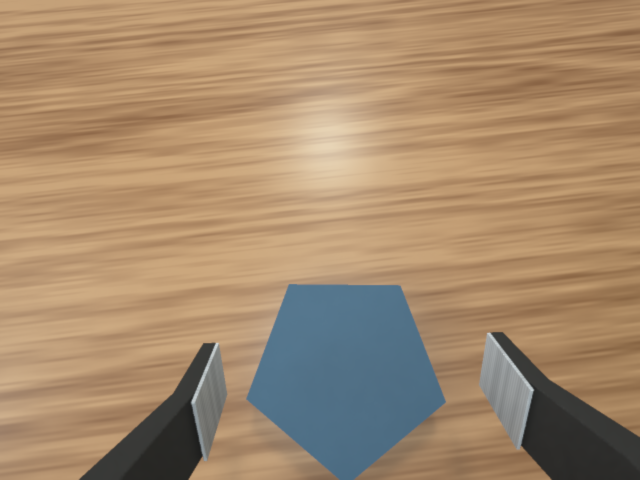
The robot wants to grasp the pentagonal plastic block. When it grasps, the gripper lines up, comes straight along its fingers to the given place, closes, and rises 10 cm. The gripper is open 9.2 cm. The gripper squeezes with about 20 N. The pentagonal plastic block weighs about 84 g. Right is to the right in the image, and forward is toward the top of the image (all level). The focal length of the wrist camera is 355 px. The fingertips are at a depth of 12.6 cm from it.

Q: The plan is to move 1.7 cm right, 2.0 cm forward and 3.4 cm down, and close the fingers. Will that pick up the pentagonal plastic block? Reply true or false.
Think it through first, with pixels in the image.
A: Open fingertips: [284, 321] and [482, 313]
Their height above the table: 1.5 cm
Way in: a finger hits the pentagonal plastic block at [270, 365].
Answer: false

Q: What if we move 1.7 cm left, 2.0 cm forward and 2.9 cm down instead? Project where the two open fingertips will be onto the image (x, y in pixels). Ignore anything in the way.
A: [208, 320] and [411, 312]

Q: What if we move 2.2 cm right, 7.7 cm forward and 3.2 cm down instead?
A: [296, 207] and [477, 200]
